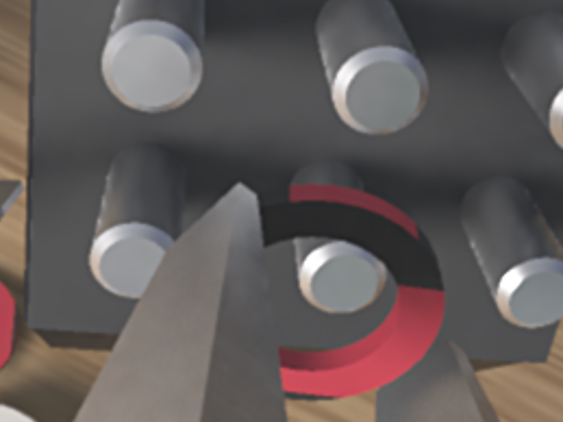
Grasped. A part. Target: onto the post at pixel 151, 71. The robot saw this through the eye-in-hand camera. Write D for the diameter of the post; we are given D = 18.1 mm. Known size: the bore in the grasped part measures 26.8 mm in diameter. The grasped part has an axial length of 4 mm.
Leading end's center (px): (311, 289)
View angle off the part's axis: 41.2°
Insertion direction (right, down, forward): [-0.07, -0.44, 0.89]
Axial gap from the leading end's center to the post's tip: 38.0 mm
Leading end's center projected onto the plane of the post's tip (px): (294, 170)
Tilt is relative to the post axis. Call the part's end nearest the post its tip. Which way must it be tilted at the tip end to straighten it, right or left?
left
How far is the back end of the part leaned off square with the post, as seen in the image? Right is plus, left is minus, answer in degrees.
-4.3°
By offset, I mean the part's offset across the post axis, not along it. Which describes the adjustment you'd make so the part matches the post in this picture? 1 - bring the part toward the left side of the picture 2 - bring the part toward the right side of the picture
1
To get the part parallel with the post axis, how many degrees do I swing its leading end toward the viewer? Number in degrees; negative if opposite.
-4.8
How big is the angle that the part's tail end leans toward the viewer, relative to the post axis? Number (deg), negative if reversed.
-4.8
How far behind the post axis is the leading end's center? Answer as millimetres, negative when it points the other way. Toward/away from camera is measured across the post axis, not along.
20.6
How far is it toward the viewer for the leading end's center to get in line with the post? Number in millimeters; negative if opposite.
20.6
